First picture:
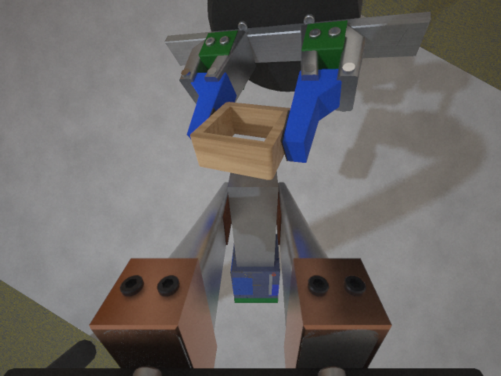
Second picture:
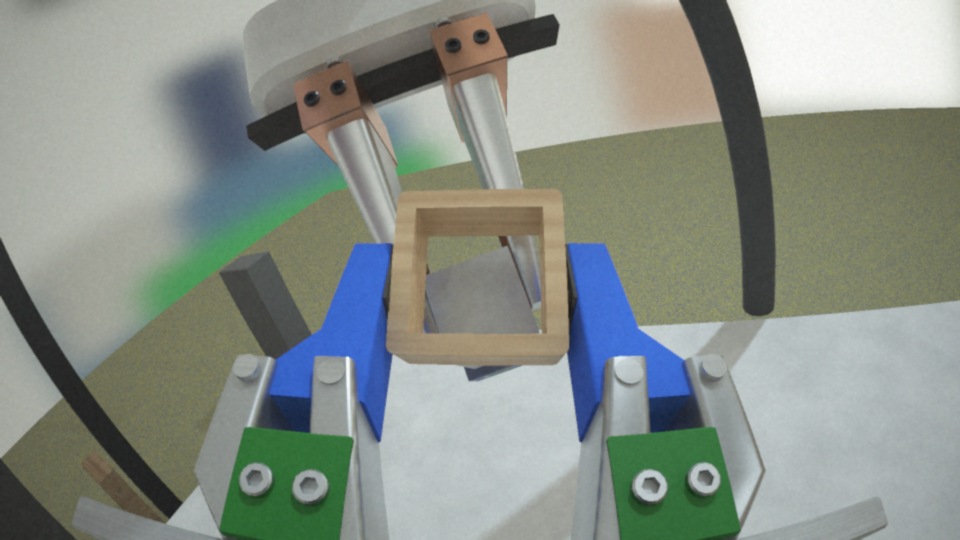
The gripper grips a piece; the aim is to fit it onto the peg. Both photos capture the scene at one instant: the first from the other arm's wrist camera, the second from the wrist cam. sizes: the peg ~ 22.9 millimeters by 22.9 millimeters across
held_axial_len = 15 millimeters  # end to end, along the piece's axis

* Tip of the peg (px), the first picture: (253, 172)
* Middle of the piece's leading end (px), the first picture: (248, 151)
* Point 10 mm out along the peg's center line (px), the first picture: (253, 154)
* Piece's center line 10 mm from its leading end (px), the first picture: (246, 131)
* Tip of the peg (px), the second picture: (479, 304)
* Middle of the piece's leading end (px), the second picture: (482, 289)
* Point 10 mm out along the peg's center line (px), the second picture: (475, 296)
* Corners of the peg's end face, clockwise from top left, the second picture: (421, 276), (507, 245), (539, 332), (449, 364)
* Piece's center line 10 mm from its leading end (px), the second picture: (479, 275)
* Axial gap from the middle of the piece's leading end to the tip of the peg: 12.1 mm
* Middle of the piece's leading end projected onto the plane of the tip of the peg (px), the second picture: (486, 299)
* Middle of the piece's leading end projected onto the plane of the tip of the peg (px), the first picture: (249, 173)
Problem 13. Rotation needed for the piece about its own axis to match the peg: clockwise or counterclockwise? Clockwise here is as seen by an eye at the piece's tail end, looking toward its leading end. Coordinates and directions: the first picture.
Counterclockwise
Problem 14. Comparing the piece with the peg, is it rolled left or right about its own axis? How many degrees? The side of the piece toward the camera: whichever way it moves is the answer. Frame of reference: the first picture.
19.6 degrees left
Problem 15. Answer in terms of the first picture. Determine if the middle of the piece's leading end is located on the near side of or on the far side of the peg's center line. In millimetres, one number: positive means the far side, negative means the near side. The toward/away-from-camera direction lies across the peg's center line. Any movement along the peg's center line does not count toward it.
-0.5
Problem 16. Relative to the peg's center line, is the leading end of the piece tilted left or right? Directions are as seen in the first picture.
Right
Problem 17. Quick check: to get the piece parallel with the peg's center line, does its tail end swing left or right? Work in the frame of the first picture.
Right
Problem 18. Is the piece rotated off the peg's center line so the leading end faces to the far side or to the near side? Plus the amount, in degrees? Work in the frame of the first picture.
4.8 degrees to the far side
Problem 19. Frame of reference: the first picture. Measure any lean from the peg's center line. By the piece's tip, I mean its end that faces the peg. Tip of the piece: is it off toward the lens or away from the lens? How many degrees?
Away from the lens, 4.8°
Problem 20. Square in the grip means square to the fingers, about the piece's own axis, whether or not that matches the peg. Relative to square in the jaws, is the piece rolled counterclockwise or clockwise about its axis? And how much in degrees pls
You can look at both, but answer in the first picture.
1.0 degrees clockwise
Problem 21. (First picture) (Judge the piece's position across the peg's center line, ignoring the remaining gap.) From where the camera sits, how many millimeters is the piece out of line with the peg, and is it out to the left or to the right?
2.1 mm, to the left
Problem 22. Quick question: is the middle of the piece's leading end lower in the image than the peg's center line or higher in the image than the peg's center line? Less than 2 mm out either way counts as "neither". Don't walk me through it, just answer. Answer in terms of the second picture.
neither
